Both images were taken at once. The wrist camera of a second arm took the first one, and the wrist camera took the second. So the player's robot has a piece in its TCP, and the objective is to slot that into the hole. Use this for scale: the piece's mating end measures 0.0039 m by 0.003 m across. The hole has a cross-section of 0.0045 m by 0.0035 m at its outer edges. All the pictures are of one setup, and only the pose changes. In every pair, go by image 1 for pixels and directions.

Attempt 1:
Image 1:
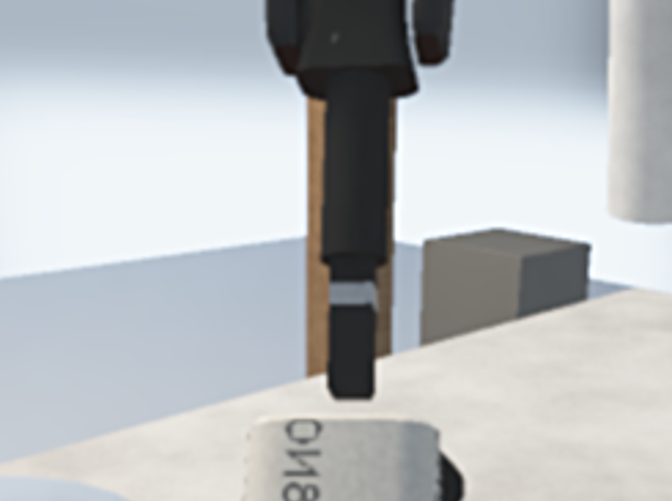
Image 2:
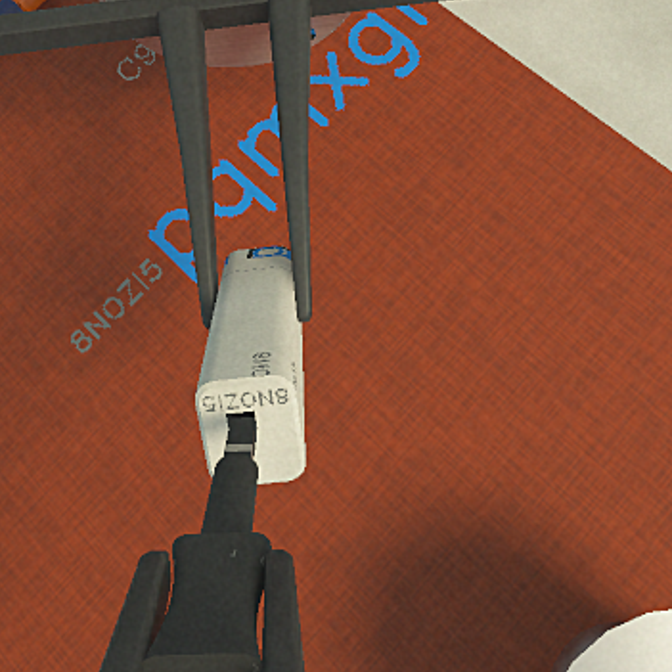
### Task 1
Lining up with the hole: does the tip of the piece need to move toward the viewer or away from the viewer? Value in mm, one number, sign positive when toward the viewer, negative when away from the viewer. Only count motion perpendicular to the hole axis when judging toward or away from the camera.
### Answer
-1.6
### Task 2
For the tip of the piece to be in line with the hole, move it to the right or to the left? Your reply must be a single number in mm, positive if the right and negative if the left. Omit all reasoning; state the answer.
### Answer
1.0
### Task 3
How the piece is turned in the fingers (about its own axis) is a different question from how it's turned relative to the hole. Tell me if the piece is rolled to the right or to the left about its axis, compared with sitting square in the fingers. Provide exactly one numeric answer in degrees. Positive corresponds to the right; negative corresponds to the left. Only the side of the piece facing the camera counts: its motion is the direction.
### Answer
2
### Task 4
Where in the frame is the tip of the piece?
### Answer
(351, 397)
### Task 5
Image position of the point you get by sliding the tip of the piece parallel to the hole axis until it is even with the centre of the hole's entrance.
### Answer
(349, 432)
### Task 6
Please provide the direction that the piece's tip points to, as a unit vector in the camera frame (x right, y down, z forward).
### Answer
[0.00, 0.98, -0.21]

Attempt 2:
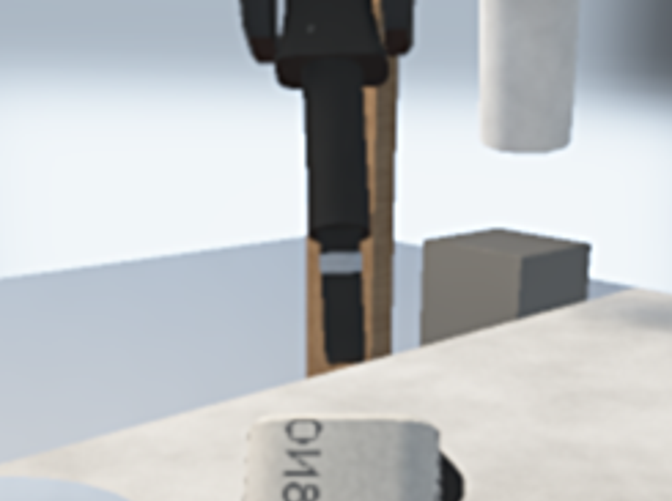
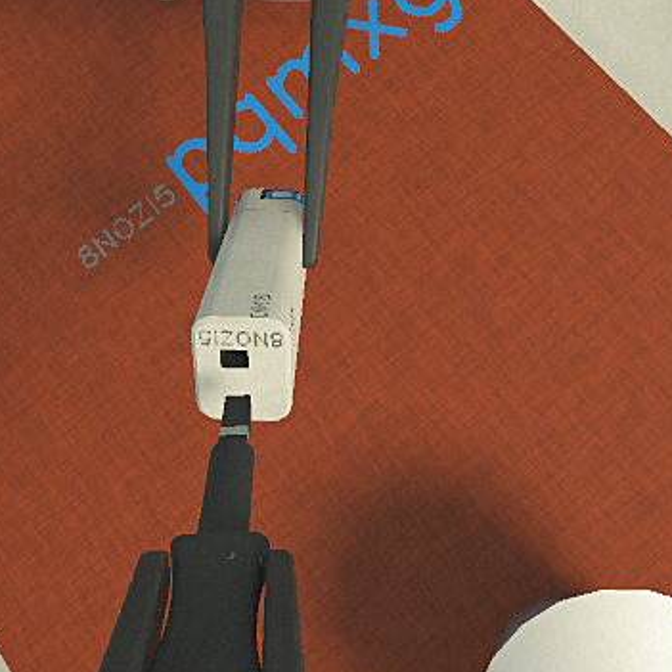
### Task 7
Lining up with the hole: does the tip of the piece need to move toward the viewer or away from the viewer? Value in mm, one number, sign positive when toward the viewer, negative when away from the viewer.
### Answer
2.3
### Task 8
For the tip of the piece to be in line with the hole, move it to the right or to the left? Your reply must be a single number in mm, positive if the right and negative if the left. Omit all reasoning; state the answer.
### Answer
1.6
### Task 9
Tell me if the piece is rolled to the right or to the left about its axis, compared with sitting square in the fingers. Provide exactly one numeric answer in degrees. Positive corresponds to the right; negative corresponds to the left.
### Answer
3
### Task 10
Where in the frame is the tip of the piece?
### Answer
(345, 360)
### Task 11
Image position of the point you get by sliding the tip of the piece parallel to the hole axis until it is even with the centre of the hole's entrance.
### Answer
(343, 444)
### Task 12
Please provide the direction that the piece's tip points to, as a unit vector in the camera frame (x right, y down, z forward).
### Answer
[0.07, 0.97, -0.25]

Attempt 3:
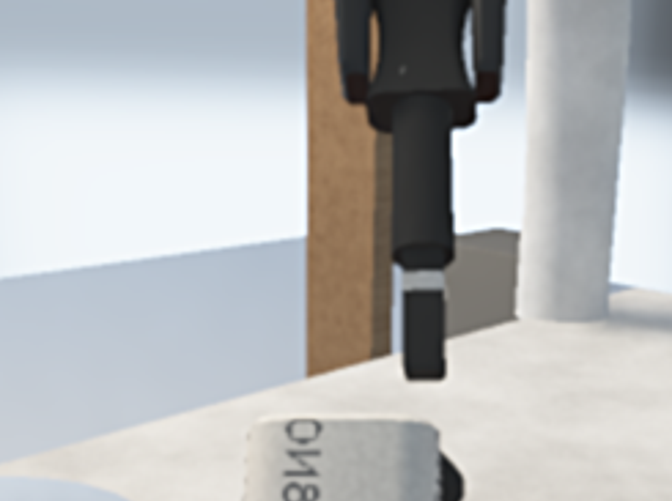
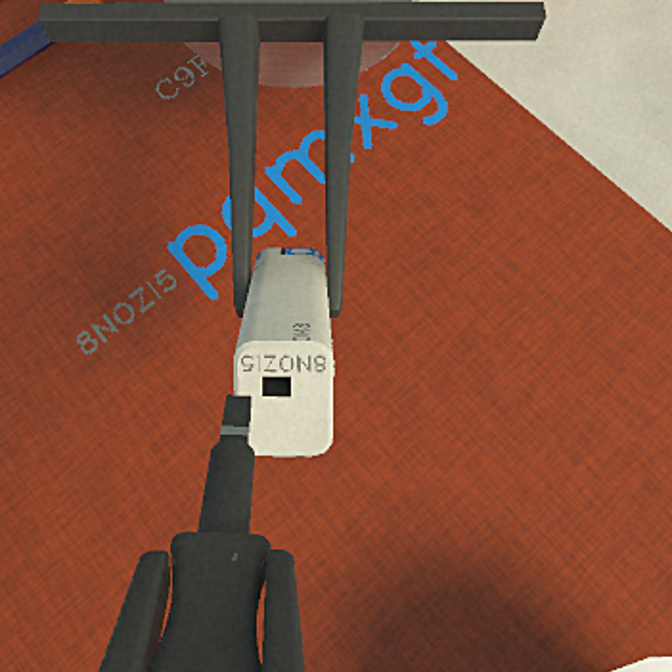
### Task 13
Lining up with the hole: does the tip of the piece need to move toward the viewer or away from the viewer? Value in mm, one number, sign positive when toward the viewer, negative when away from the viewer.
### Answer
-0.6
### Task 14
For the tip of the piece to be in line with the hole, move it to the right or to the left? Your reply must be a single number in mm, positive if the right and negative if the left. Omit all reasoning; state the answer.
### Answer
-5.7
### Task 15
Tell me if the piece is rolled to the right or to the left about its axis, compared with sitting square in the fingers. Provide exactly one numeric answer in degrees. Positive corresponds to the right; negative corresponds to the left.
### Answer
-3
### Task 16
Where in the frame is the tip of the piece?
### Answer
(424, 375)
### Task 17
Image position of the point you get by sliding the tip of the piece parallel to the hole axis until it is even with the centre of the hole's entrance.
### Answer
(424, 436)
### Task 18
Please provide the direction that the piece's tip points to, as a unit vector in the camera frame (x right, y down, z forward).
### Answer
[0.02, 0.91, -0.42]

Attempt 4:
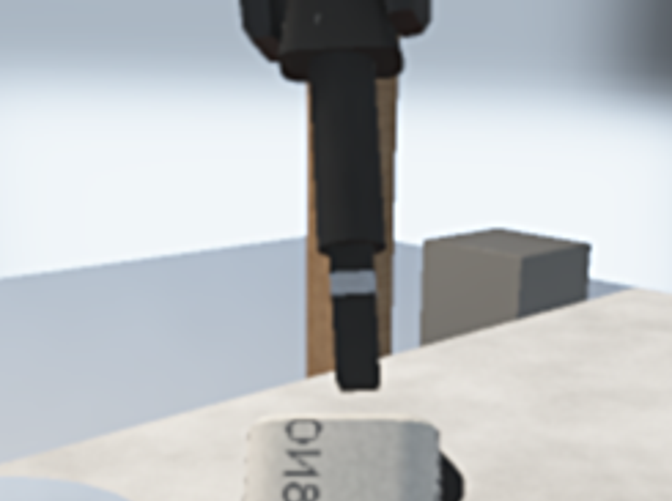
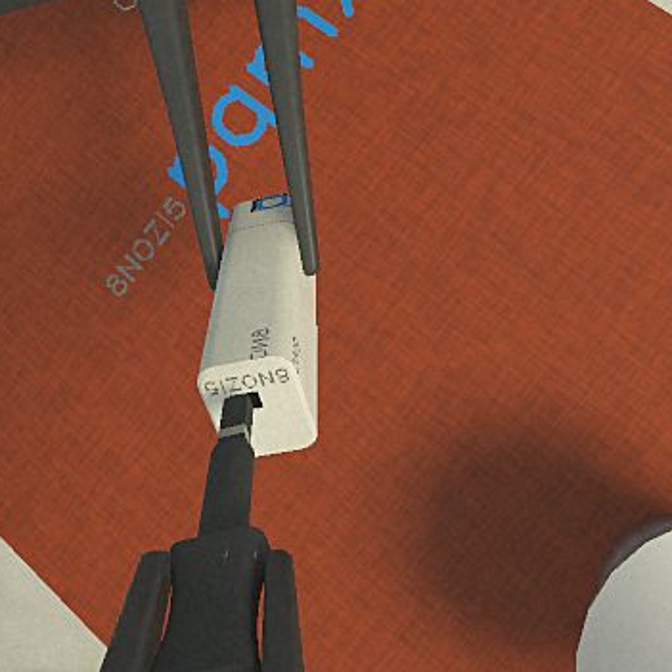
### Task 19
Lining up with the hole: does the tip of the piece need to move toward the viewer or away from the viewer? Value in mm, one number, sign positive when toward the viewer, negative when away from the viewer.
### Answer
-3.3
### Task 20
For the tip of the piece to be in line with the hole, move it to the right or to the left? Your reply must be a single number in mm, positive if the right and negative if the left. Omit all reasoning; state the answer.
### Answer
0.3
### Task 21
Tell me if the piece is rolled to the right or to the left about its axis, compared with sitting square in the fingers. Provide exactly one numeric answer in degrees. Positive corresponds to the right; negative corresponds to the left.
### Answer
15
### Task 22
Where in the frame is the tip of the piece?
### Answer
(359, 389)
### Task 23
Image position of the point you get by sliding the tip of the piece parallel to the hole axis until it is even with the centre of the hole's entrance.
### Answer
(358, 426)
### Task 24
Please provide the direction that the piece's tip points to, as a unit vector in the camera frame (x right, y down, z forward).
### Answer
[0.07, 0.98, -0.17]
